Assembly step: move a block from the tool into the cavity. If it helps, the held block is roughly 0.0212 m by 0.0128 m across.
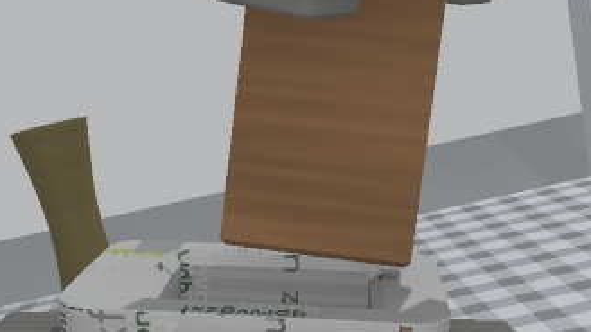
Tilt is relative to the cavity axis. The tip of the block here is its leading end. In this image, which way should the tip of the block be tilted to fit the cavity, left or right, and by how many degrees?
Right, 6 degrees
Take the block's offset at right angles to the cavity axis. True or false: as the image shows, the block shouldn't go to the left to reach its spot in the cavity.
False
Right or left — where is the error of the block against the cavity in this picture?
Right
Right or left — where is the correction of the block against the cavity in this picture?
Left
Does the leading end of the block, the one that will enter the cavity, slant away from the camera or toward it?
toward
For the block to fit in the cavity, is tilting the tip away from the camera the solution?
Yes
